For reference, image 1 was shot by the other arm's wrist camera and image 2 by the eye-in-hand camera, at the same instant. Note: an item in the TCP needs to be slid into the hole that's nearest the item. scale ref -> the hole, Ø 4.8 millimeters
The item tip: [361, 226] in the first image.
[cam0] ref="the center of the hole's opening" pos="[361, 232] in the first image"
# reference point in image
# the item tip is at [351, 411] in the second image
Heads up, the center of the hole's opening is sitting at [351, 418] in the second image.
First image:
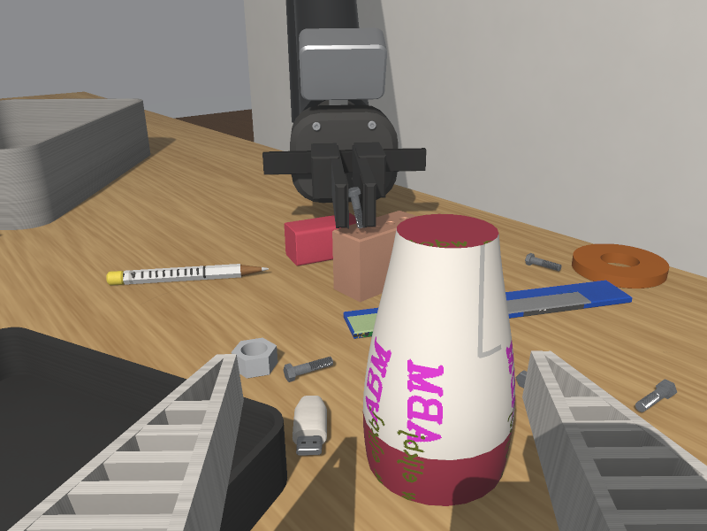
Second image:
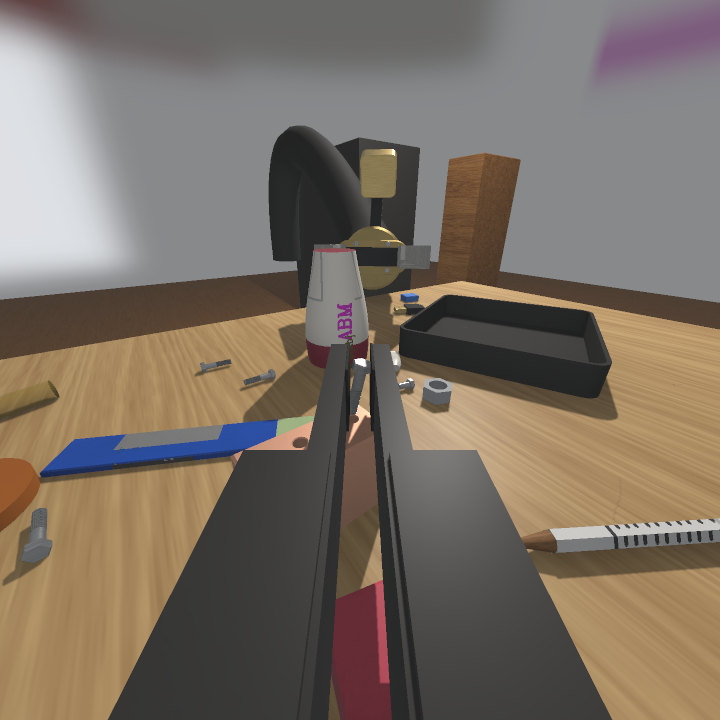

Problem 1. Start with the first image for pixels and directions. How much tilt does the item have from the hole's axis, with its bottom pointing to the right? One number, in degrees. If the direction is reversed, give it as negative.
11.8
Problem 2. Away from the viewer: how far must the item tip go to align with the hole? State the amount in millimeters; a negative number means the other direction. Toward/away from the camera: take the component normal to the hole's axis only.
0
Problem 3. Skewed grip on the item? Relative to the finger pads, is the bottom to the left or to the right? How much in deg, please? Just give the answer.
right, 11.9 deg
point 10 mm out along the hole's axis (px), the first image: [361, 213]
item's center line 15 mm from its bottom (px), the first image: [354, 198]
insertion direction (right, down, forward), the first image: [0.01, 0.92, 0.39]
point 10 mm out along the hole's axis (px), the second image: [351, 395]
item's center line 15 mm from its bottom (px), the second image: [360, 375]
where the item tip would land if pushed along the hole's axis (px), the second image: [351, 418]
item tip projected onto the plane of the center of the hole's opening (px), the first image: [361, 232]
